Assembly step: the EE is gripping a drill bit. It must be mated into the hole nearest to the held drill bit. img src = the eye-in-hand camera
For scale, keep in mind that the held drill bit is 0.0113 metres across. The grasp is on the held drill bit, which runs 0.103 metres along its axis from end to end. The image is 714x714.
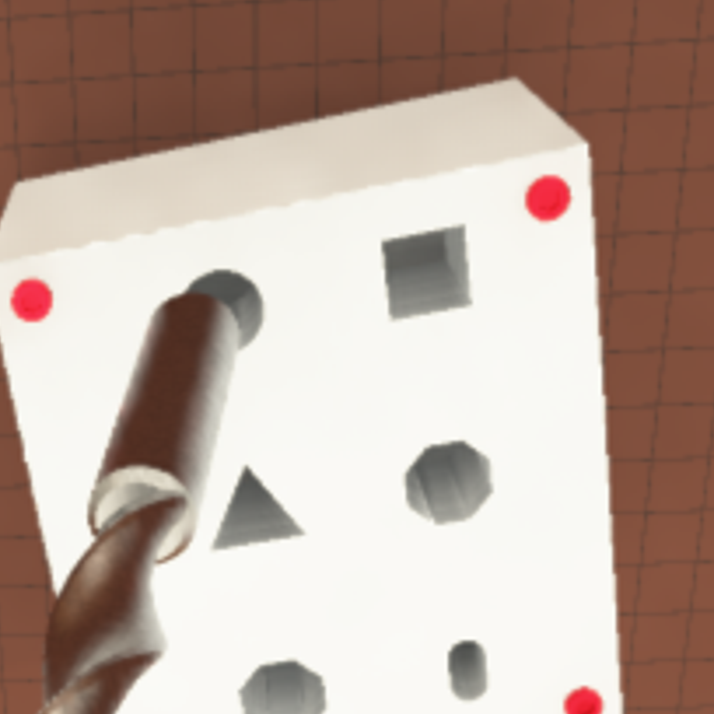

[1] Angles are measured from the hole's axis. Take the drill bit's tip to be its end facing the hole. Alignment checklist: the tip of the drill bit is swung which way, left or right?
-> right
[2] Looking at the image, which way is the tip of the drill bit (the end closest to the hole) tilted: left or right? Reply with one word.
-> right
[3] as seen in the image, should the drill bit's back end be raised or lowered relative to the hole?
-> it should be raised.
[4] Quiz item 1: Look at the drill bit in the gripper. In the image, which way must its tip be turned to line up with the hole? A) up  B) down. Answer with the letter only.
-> B
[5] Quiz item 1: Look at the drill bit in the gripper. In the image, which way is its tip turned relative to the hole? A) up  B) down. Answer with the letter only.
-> A
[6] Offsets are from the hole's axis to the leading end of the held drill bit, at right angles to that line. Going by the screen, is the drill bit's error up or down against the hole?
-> The error is up on the screen.
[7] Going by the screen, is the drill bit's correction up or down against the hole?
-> The correction is down on the screen.
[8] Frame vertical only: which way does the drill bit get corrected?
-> Toward the bottom
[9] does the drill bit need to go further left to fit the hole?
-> no
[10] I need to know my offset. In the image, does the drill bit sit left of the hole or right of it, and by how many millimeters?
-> Left of it, 4.1 mm
